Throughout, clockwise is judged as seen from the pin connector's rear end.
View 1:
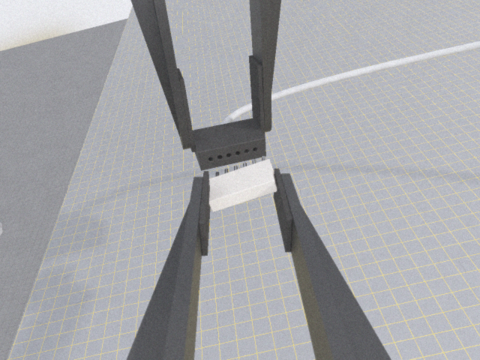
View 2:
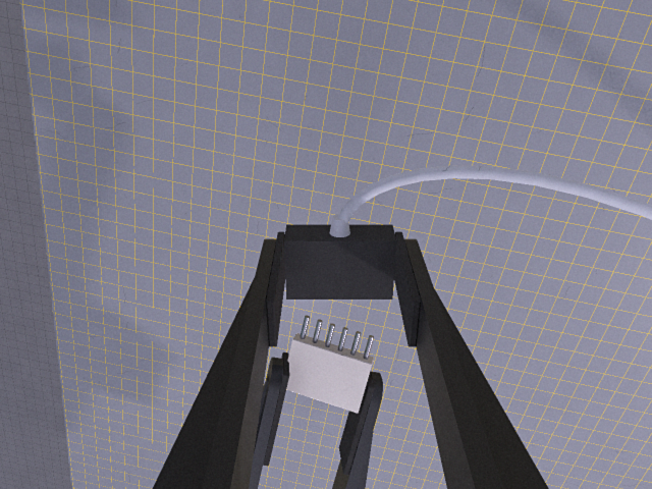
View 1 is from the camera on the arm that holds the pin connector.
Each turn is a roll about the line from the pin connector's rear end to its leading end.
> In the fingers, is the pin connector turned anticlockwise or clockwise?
Anticlockwise
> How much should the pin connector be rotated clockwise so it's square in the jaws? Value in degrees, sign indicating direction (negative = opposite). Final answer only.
18
